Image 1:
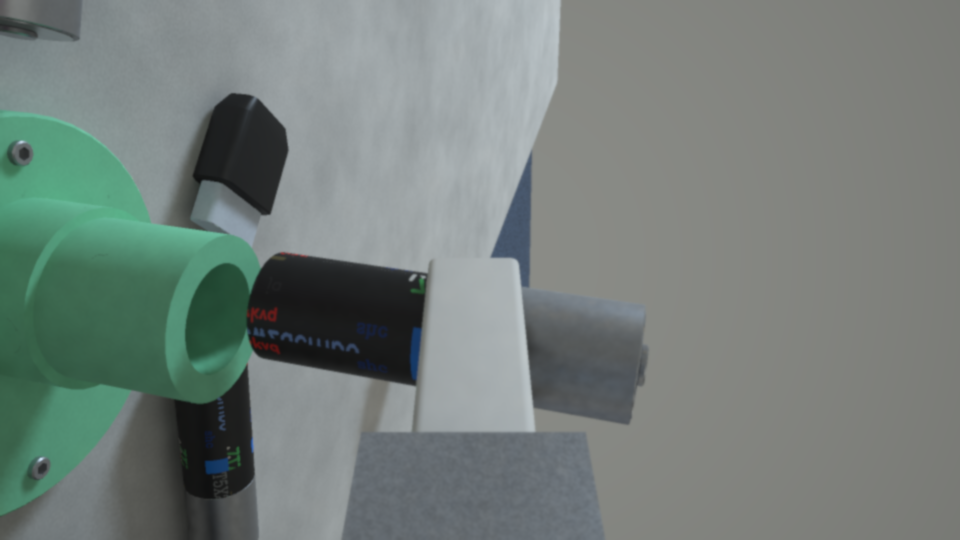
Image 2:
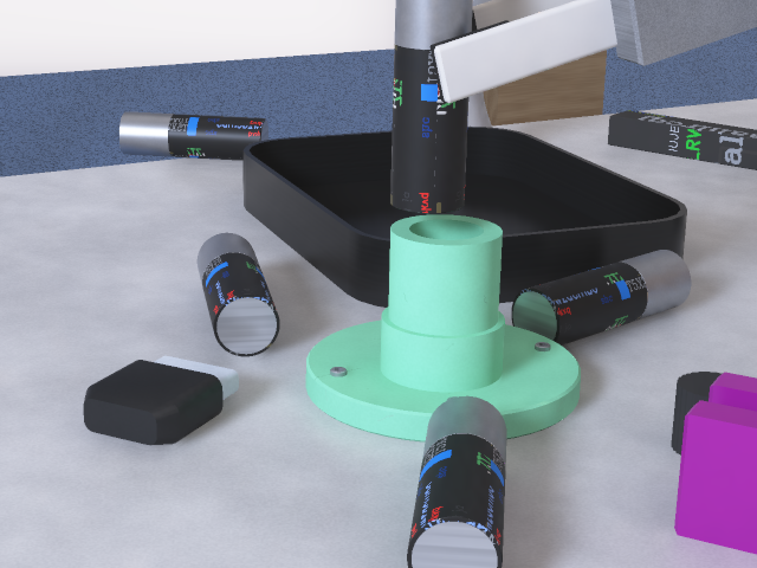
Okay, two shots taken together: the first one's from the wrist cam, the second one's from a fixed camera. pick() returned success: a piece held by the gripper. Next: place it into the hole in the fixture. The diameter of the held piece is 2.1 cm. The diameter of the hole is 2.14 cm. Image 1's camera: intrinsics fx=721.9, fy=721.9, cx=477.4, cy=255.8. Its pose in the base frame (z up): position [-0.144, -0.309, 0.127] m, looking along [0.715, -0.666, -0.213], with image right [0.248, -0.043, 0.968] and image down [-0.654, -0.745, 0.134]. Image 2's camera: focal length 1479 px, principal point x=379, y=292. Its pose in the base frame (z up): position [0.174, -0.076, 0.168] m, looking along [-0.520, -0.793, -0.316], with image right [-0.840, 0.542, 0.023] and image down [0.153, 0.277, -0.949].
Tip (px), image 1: x=274, y=305
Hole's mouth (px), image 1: x=220, y=318
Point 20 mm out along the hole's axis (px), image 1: x=316, y=335
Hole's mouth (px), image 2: x=446, y=229
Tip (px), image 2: x=427, y=204
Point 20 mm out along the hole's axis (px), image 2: x=449, y=161
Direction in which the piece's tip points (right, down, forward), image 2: [-0.02, 0.95, 0.32]
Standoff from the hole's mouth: 8.0 mm
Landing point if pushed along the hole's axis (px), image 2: x=426, y=231
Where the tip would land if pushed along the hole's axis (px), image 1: x=237, y=299

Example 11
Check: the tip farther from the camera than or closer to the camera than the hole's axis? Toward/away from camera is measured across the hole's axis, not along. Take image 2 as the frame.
Closer

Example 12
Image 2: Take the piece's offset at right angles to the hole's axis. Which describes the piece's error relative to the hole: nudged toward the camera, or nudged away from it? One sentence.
It's nudged toward the camera.

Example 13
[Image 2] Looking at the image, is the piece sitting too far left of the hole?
Yes

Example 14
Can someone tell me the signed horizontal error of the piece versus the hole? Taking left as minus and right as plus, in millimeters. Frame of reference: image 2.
-5.7 mm

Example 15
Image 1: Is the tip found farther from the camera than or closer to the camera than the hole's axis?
Farther

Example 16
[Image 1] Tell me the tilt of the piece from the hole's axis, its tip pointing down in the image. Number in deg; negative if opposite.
0
